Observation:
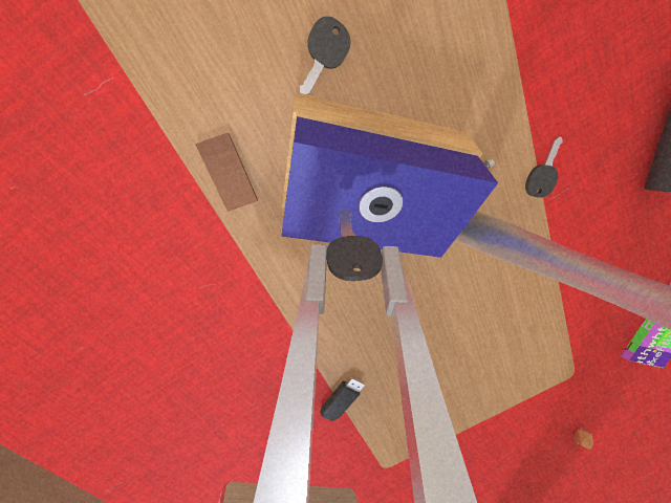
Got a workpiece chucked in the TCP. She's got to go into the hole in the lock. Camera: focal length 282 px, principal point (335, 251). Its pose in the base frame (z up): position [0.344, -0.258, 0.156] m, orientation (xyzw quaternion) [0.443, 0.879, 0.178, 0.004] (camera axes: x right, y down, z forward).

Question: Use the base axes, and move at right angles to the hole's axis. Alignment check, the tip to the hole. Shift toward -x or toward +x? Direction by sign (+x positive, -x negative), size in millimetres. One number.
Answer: -9
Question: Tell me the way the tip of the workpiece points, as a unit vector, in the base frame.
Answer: [-0.38, -0.27, -0.88]
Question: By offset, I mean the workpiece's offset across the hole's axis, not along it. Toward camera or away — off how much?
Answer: 9 mm toward the camera.
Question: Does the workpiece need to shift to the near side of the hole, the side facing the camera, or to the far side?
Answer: far
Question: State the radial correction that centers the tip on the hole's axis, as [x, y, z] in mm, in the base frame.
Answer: [-9.5, 19.1, -0.2]
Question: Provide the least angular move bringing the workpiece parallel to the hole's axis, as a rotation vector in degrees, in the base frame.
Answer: [2, 3, -2]
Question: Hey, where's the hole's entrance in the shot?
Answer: (380, 206)
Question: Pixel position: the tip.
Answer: (344, 210)
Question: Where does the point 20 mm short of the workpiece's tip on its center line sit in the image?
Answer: (350, 238)
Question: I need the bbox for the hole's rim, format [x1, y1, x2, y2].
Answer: [373, 203, 388, 208]
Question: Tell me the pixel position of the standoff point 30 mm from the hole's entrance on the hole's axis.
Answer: (390, 246)
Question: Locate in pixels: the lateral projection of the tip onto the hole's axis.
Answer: (383, 217)
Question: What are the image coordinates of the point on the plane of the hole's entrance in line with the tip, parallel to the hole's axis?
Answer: (343, 199)
